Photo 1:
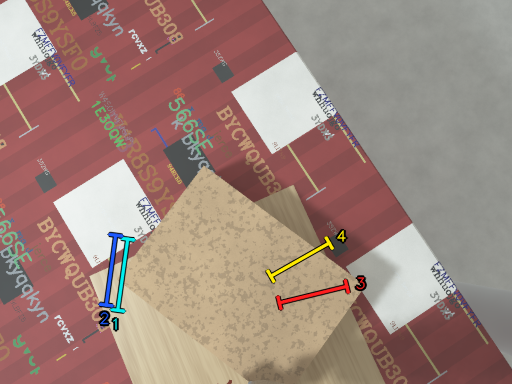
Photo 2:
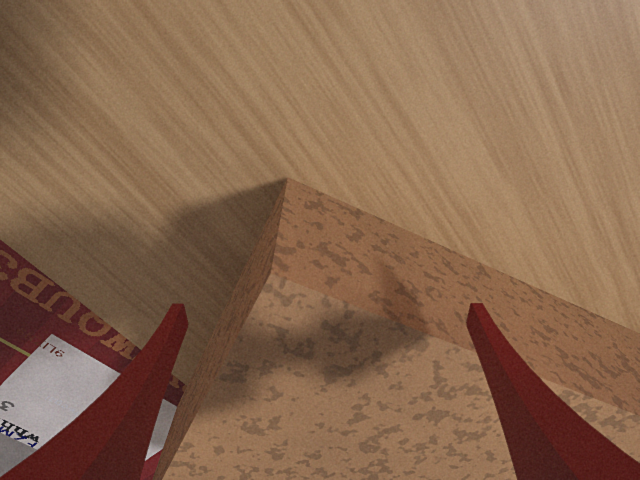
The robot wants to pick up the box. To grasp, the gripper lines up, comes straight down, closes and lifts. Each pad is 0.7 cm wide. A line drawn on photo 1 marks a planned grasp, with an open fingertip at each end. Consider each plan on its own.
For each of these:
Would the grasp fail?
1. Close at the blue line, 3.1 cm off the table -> Yes
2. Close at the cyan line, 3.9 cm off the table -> Yes
